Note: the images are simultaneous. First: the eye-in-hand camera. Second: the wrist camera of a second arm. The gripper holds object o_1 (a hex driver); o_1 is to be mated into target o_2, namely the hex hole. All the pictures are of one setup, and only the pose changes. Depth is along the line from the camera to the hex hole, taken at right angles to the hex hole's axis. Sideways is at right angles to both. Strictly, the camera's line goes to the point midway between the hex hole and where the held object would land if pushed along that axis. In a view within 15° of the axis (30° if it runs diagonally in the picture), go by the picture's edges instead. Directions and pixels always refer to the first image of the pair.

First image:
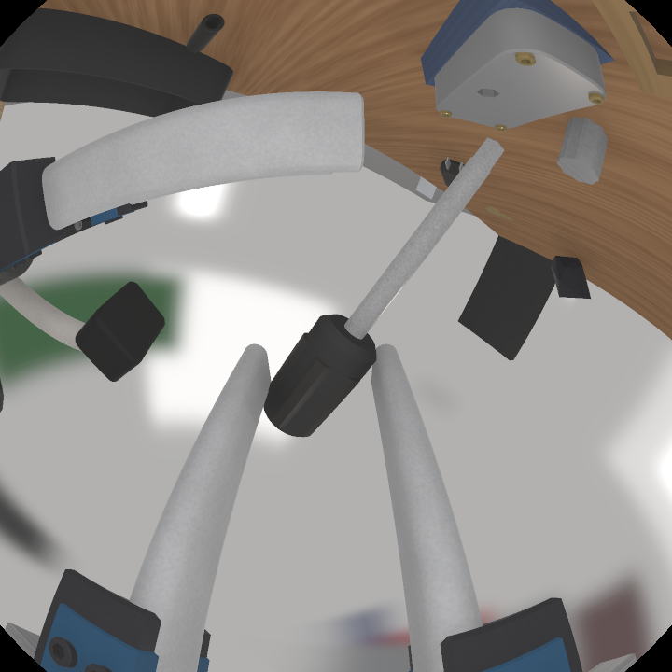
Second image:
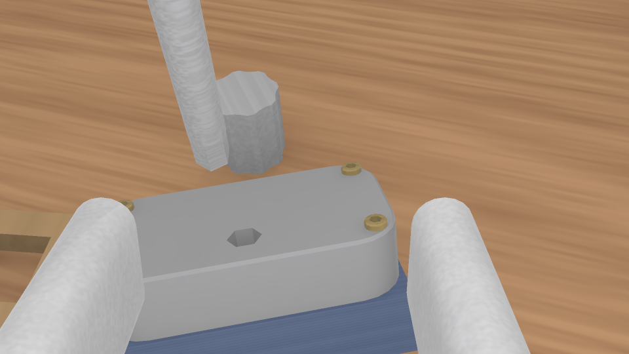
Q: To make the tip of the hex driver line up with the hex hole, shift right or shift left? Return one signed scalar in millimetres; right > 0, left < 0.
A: -1.5
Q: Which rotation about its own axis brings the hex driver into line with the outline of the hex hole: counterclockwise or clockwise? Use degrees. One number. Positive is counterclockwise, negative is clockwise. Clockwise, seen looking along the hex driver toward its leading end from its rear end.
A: -17.7
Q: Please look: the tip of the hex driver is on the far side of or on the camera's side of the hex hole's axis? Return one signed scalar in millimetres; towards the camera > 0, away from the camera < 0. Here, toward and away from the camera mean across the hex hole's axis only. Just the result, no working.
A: 3.0

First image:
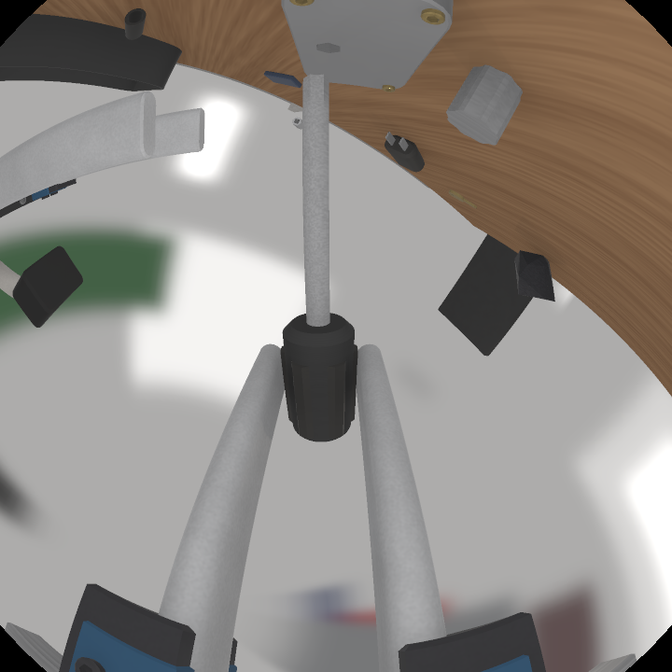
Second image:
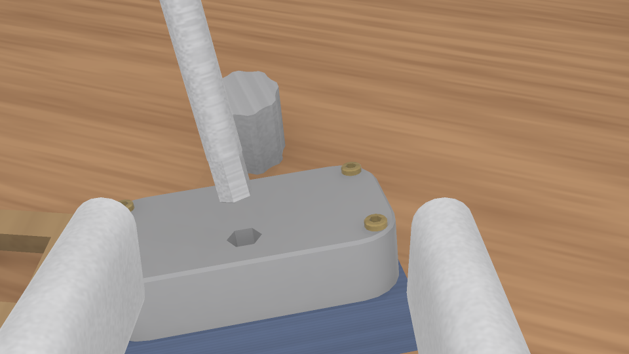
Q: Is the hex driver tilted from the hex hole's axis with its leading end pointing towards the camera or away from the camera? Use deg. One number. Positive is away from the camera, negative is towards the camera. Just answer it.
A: 6.1
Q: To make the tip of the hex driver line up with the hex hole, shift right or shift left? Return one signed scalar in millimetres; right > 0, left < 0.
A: 2.2
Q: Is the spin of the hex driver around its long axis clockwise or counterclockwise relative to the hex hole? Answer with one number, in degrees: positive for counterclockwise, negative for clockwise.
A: 20.9
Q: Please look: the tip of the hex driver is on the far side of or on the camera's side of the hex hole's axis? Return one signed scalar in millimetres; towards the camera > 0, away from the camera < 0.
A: -0.3

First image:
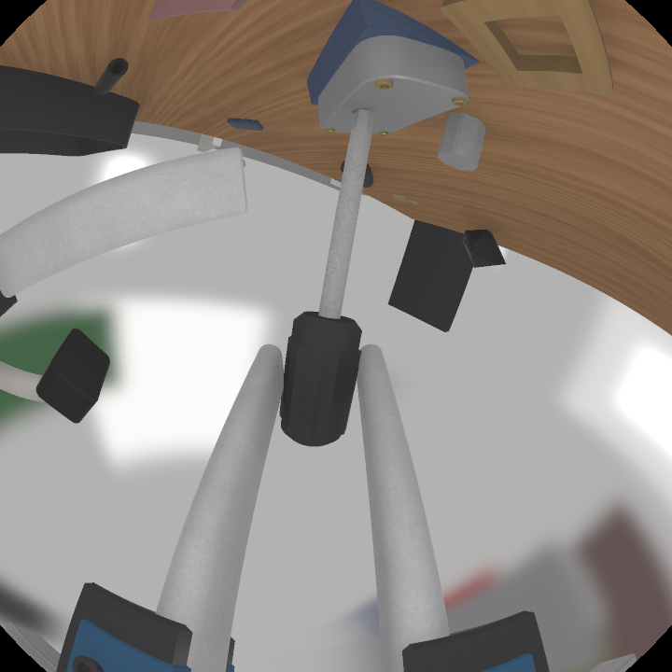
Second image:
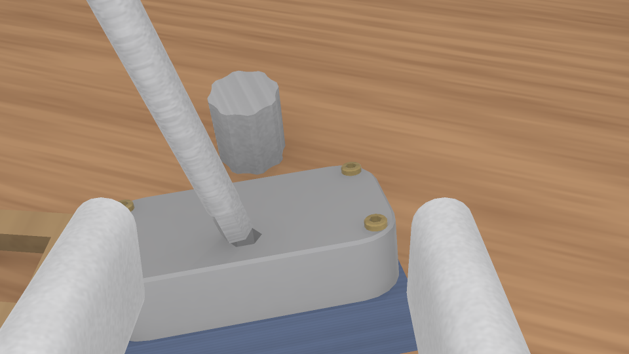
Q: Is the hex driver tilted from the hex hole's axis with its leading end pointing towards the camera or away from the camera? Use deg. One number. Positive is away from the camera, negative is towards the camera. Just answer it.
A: 17.4
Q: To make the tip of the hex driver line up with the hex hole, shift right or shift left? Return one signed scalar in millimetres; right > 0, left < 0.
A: -1.3
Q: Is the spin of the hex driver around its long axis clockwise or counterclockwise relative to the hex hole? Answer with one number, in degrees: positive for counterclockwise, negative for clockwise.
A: -5.6
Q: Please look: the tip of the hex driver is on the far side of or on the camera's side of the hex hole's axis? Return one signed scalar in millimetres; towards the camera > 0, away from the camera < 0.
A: 0.8

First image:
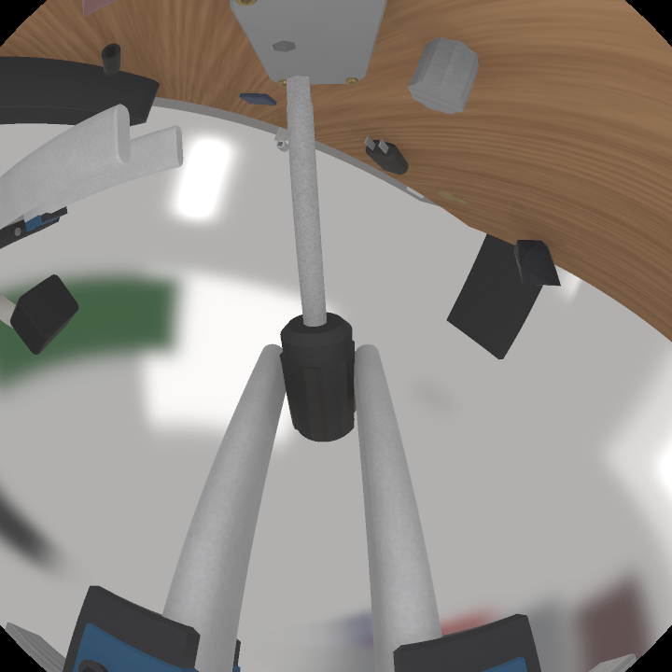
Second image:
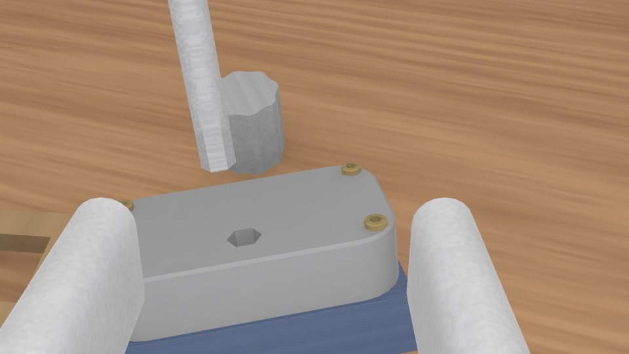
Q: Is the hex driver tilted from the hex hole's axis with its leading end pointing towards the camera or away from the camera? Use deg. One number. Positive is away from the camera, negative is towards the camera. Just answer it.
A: 0.5
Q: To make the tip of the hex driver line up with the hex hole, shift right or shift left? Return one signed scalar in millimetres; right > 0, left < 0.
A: -4.8
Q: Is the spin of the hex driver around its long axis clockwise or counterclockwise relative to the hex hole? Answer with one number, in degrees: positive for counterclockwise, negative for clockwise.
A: 0.6
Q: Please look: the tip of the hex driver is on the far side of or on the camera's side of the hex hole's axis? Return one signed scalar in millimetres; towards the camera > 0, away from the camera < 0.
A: 3.6
